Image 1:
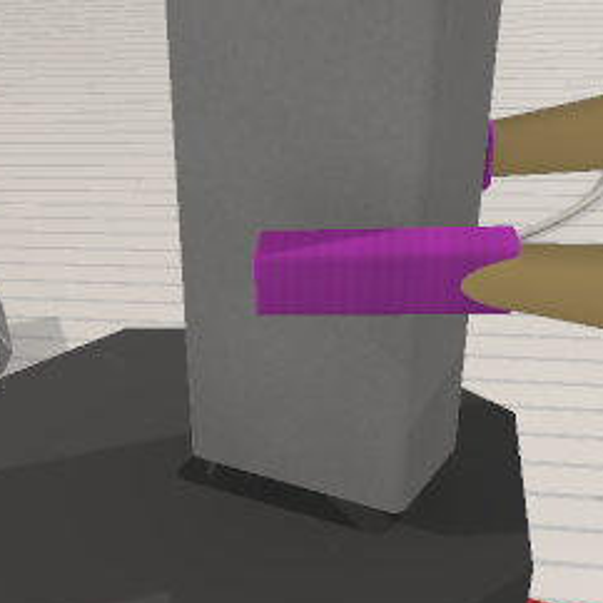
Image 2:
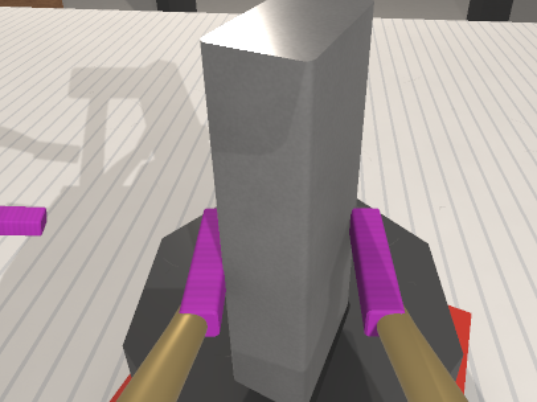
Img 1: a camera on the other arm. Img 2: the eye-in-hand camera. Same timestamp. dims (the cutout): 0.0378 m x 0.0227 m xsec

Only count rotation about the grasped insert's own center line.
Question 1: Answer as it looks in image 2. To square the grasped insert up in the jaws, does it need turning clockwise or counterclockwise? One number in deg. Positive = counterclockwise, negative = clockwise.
25
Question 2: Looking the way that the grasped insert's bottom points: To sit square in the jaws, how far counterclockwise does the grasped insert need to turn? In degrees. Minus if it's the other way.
25
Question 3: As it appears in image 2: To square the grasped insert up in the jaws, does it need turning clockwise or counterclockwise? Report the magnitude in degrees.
25° counterclockwise
